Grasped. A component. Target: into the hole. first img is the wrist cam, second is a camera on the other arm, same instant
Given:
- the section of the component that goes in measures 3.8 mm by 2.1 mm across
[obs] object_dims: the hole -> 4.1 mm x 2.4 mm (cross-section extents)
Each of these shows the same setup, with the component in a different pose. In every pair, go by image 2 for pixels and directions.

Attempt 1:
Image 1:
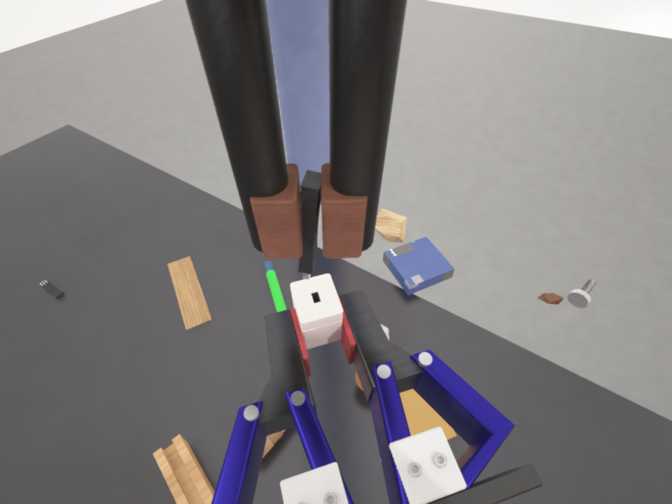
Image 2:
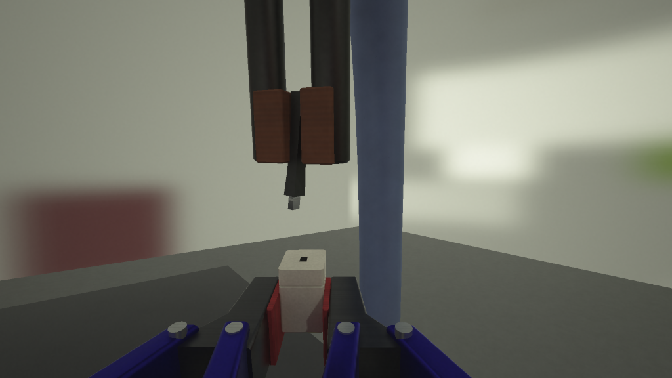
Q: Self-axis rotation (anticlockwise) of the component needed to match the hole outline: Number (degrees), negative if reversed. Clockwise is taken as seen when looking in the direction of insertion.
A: +30

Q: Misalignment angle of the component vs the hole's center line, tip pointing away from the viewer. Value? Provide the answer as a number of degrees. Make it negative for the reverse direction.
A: -1

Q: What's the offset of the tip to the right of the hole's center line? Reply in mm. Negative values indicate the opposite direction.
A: -2.9
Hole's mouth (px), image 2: [303, 258]

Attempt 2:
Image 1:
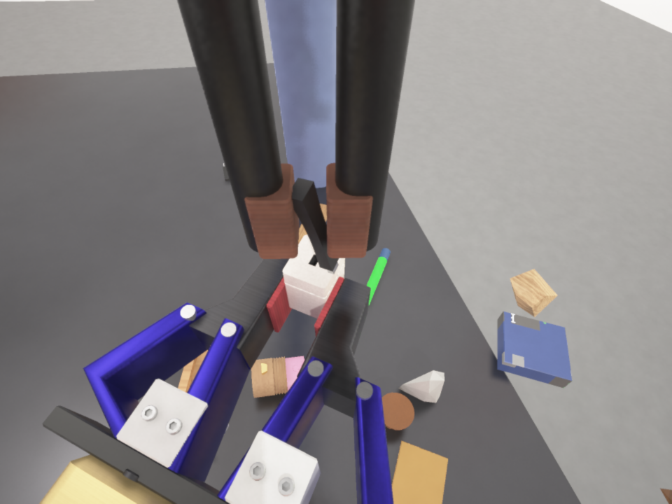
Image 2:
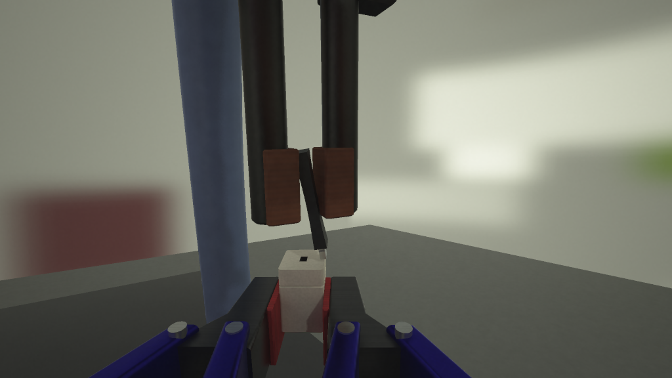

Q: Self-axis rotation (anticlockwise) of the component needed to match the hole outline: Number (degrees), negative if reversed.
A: +2

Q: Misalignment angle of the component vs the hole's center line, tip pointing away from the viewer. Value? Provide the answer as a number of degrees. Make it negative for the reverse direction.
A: +7

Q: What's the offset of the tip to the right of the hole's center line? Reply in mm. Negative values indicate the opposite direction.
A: +7.2
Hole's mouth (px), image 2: [303, 258]

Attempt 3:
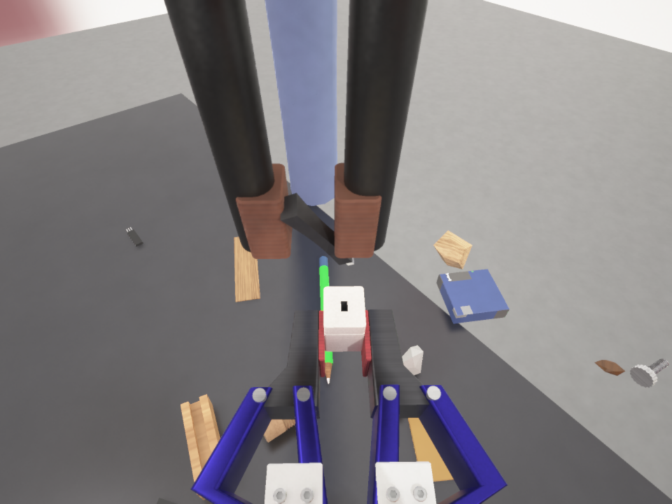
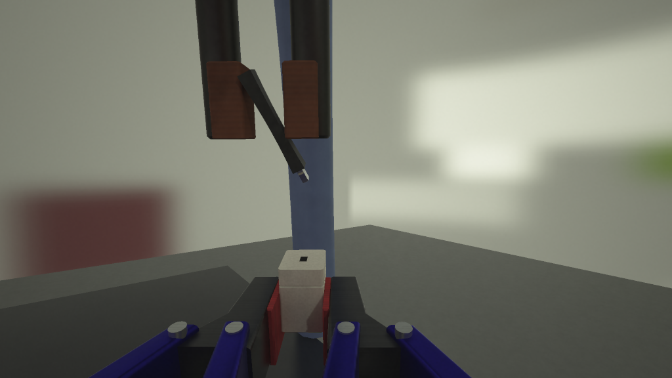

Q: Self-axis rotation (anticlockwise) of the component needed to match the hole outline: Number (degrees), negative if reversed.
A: 0

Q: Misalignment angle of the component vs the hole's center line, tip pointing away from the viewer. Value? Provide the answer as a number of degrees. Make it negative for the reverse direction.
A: +10

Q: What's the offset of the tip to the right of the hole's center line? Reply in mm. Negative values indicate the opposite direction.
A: +1.6
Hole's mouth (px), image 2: [303, 258]

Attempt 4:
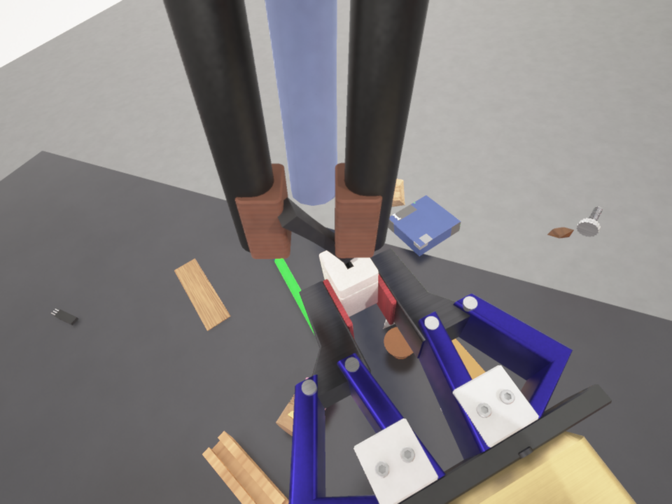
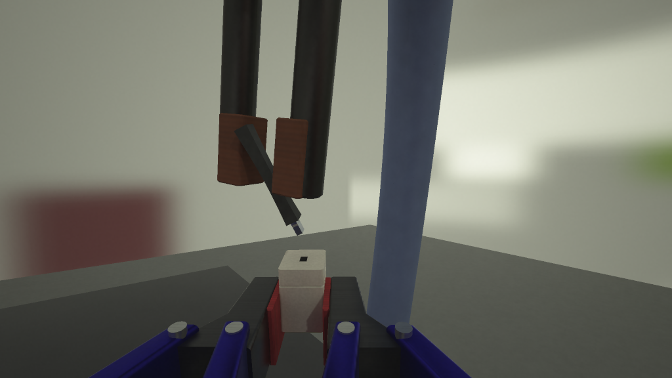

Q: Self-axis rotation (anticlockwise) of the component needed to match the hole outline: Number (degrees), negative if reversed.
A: +3

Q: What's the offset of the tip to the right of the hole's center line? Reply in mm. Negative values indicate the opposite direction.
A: -0.7
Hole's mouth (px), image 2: [303, 258]

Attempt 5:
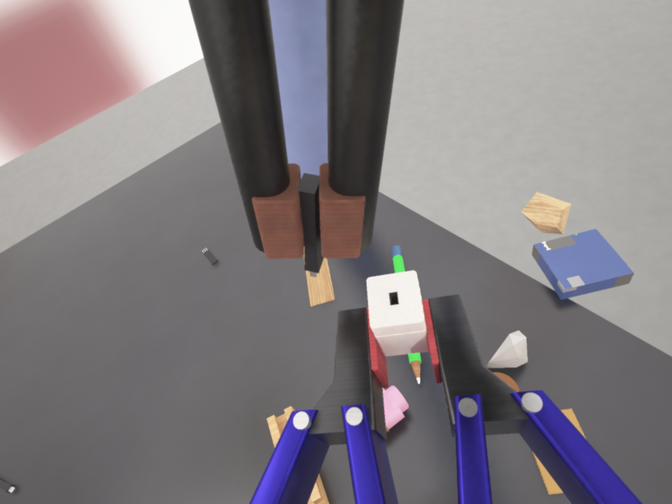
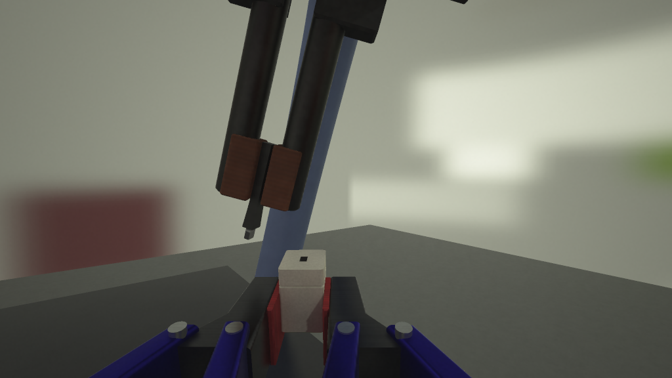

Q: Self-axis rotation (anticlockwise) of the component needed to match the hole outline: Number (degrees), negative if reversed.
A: +15

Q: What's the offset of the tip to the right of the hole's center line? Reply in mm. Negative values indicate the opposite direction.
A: -19.9
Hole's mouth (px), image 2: [303, 258]
